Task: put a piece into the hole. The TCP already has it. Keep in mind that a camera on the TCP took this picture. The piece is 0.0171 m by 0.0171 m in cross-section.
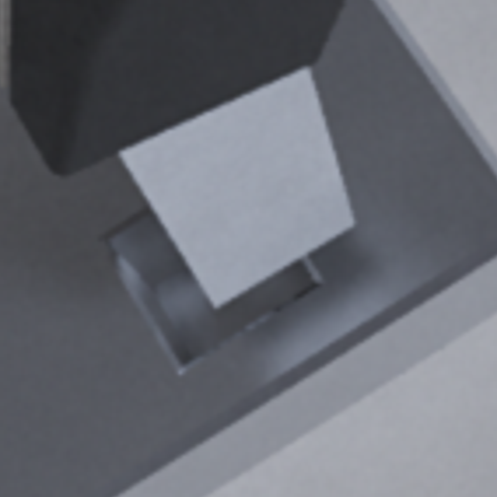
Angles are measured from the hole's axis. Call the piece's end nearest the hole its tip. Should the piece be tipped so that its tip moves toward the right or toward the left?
Its tip should move toward the right.
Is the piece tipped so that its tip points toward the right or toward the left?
Its tip points toward the left.
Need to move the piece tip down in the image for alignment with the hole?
yes
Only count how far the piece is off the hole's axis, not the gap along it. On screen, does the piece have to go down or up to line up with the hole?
Down
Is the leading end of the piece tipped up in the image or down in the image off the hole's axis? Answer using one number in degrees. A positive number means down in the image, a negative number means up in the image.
-0.4
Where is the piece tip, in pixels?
[245, 200]
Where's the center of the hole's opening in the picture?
[208, 259]
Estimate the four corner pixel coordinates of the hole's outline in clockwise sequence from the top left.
[105, 239], [235, 155], [315, 280], [180, 366]
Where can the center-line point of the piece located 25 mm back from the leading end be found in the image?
[207, 120]
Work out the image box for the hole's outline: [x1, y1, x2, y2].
[105, 155, 315, 366]
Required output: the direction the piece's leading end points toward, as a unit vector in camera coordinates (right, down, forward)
[0.25, 0.24, 0.94]
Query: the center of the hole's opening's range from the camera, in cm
21.4 cm
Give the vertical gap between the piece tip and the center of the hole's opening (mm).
11.7 mm
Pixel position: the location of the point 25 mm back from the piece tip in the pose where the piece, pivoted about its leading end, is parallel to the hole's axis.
[192, 120]
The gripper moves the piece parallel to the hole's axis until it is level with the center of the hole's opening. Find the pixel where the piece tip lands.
[265, 231]
